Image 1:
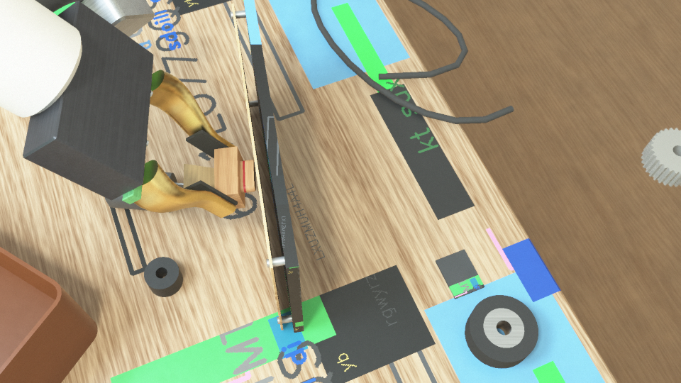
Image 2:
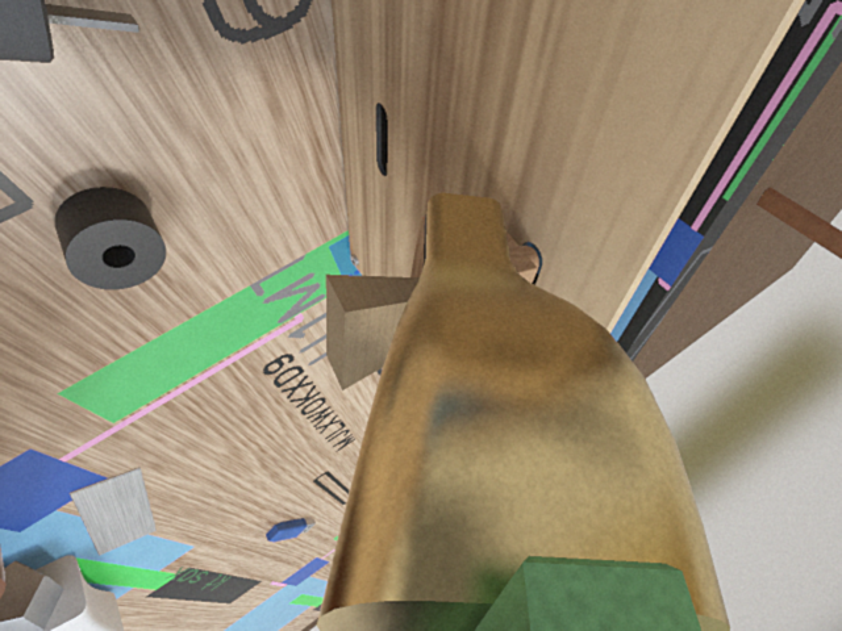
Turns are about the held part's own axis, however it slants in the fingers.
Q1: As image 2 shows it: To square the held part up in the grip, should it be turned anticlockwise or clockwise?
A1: anticlockwise
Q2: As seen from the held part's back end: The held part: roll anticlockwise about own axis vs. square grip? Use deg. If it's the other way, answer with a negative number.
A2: -4
